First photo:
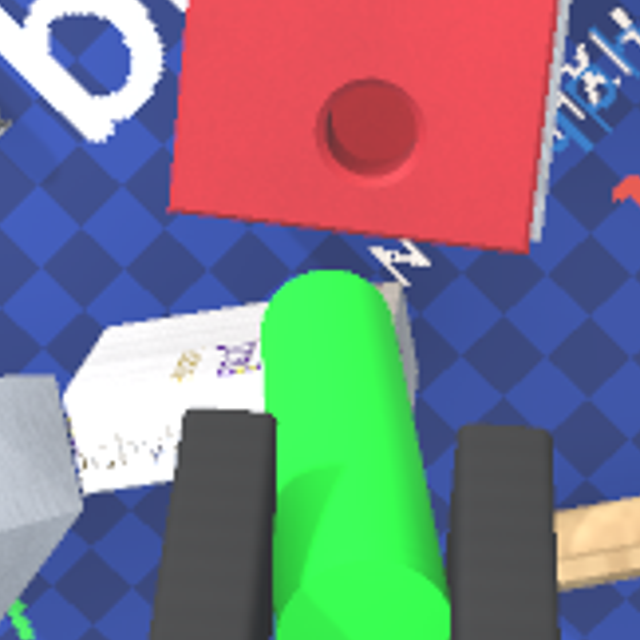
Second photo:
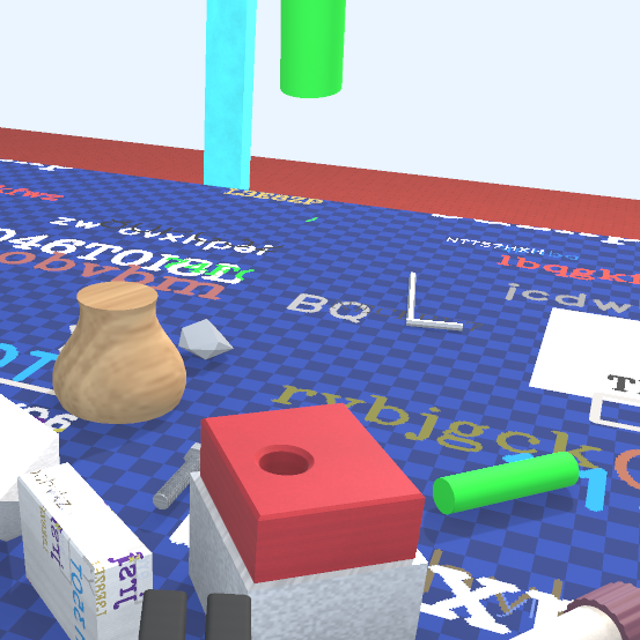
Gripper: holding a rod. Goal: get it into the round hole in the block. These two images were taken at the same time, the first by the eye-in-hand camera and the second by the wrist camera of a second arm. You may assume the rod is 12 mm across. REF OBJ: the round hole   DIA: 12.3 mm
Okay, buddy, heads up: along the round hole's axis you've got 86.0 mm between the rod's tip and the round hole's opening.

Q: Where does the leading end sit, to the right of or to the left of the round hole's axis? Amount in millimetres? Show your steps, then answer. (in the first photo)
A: Leading end at [327, 332], round hole at [370, 133]
Gap along the axis ≈ 86.0 mm
Pushed straight in, it lands at [381, 138]
Its miss has a component of 11.4 px to the right
Scale that way ≈ 7.57 px/mm
Offset = 11.4 / 7.57 = 1.5 mm
Answer: right, 1.5 mm

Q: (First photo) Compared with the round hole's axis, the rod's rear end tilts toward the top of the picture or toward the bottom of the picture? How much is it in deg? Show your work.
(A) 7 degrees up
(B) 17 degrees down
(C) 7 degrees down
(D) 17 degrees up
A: Leading end at [327, 332]
30 mm back along its center line: [347, 495]
If it were straight, that would be at [294, 450]
The difference has a component of 46.4 px toward the bottom of the picture
At about 12.66 px/mm, that's 46.4 / 12.66 = 3.7 mm
Its rear end leans asin(3.7 / 30) = 7° that way, so its leading end points toward the top of the picture
Answer: C

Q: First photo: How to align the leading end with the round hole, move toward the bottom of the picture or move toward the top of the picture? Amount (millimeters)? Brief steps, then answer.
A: Leading end at [327, 332], round hole at [370, 133]
Gap along the axis ≈ 86.0 mm
Pushed straight in, it lands at [381, 138]
Its miss has a component of 4.9 px toward the bottom of the picture
Scale that way ≈ 7.47 px/mm
Offset = 4.9 / 7.47 = 0.7 mm
Answer: up, 0.7 mm

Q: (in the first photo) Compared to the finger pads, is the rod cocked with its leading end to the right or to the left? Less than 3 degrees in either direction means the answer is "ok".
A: left

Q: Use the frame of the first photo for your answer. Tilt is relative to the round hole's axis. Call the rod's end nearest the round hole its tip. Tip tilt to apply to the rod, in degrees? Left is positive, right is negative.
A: -8°

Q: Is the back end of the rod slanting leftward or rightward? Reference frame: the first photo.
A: It slants rightward.
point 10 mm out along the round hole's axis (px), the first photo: [365, 149]
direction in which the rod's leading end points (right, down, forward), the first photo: [-0.07, -0.30, 0.95]
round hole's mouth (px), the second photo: [284, 459]
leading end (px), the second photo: [311, 87]
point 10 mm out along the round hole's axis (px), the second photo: [286, 423]
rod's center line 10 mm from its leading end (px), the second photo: [312, 34]
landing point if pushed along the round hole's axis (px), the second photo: [284, 463]

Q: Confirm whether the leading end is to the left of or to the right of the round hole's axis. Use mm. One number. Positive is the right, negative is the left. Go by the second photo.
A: 0.1
